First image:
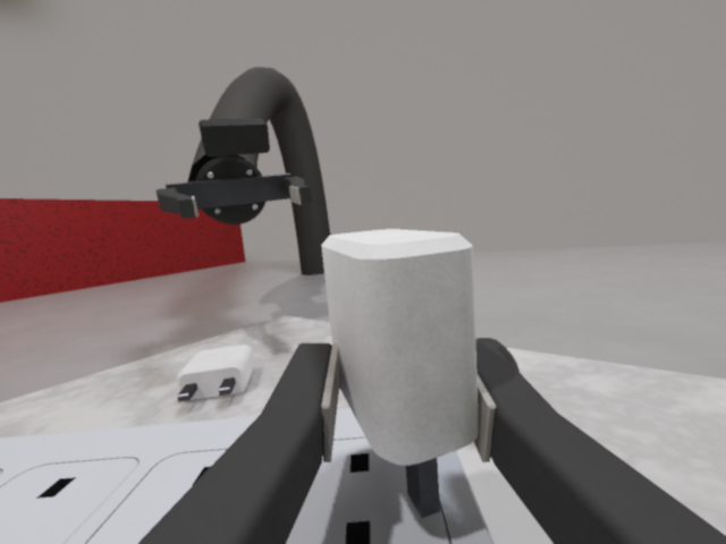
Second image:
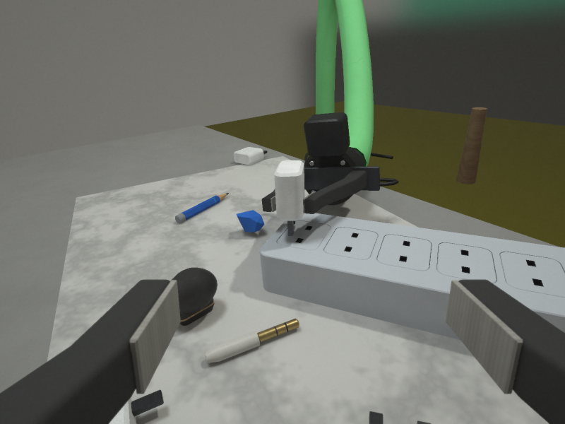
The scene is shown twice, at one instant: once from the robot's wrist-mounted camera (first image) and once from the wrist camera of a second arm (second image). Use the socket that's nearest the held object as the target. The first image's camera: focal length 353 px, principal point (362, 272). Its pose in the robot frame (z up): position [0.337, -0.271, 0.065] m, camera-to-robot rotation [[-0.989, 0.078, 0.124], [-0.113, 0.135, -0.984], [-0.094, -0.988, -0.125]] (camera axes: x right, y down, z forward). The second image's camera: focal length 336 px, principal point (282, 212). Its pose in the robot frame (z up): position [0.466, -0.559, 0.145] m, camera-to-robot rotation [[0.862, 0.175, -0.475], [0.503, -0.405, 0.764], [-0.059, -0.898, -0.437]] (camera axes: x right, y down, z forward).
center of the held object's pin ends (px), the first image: (401, 468)
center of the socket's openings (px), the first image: (358, 494)
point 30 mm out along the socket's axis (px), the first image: (345, 368)
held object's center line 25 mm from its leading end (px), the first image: (393, 366)
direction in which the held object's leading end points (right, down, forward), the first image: [0.09, 0.98, 0.17]
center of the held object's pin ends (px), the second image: (292, 228)
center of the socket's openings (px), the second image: (304, 234)
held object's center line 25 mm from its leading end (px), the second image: (290, 200)
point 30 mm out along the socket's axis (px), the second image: (303, 201)
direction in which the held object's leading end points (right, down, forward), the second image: [0.05, 0.92, 0.39]
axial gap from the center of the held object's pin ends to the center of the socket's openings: 4.4 mm
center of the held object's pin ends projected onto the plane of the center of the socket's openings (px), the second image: (292, 233)
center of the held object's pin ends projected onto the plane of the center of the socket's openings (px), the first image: (402, 485)
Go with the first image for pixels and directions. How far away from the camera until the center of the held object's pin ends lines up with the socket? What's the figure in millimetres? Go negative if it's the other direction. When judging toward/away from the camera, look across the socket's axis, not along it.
-1.4
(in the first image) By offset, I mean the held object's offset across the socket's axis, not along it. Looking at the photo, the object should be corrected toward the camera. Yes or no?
Yes
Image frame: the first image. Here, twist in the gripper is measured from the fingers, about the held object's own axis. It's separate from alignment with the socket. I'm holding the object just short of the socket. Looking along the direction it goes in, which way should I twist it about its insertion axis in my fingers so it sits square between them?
Clockwise
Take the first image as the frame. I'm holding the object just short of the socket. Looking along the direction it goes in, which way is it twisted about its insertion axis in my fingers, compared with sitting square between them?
Counterclockwise
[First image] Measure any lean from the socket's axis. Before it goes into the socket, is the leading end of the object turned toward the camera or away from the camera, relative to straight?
away
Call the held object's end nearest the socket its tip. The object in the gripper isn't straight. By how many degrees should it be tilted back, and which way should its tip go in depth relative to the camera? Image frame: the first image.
3°, tip toward the camera
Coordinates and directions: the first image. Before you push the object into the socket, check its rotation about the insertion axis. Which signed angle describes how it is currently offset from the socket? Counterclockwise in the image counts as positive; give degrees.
+18°
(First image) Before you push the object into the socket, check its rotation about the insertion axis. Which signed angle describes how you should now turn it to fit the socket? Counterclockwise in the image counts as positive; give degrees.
-18°
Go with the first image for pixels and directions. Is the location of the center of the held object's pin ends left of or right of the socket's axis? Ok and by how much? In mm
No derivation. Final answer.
10.2 mm right
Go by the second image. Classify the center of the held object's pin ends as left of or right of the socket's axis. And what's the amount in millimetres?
10.0 mm left
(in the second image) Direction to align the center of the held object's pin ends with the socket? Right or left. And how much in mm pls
10.0 mm right
